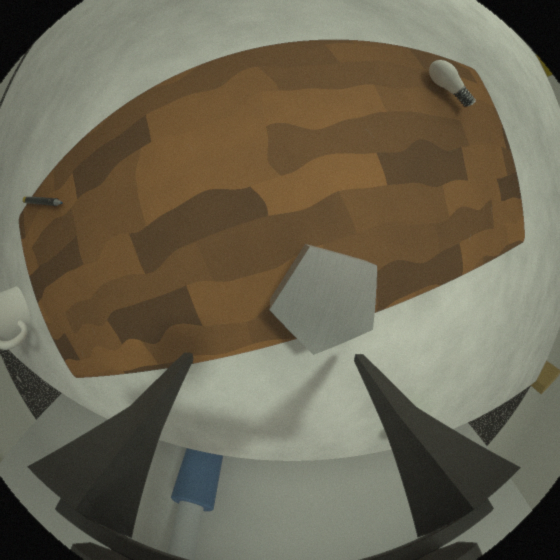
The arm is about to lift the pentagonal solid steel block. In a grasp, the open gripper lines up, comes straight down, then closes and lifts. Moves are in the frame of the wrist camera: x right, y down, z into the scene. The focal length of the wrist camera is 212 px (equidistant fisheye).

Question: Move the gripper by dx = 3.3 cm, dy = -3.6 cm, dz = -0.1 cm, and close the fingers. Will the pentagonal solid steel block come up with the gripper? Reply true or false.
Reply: true
